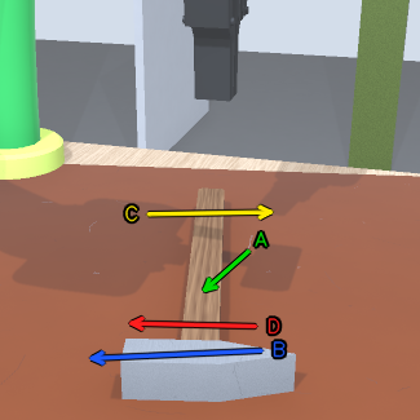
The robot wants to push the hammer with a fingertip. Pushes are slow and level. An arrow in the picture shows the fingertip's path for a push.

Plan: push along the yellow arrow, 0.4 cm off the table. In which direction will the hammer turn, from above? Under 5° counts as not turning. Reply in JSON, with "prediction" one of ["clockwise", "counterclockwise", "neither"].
{"prediction": "clockwise"}
